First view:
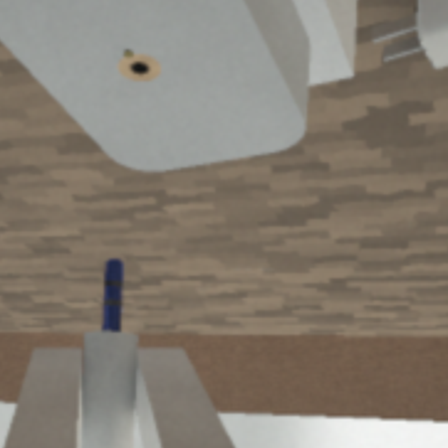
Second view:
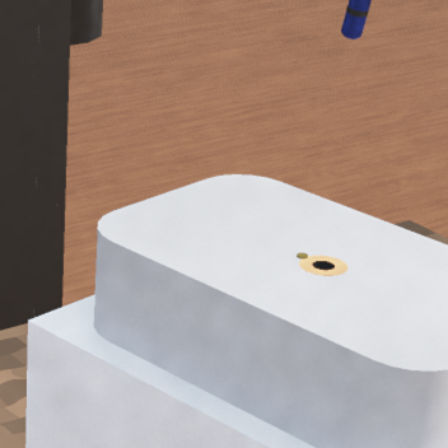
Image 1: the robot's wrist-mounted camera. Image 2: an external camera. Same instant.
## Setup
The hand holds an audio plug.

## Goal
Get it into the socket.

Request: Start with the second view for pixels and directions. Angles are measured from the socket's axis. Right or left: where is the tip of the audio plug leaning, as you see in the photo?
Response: left
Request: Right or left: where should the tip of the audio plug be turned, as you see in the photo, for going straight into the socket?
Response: right
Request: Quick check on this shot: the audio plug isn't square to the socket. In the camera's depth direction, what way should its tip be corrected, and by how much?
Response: Toward the camera, 8°
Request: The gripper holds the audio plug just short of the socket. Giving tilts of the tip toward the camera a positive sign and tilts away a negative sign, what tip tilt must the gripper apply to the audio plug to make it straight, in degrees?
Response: +8°
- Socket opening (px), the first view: (139, 68)
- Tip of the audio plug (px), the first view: (114, 259)
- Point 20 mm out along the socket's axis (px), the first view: (127, 157)
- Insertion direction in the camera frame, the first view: [0.13, -0.95, 0.27]
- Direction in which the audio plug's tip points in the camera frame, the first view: [0.05, -0.99, 0.10]
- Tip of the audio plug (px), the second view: (350, 35)
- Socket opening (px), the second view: (323, 265)
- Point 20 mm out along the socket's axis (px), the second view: (336, 159)
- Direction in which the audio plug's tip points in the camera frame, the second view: [-0.16, 0.79, 0.59]
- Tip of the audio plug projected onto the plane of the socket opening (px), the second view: (323, 265)
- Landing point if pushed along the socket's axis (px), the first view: (139, 67)
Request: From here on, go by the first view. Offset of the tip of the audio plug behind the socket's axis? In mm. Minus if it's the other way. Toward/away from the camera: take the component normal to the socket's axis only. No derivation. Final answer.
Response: -0.1
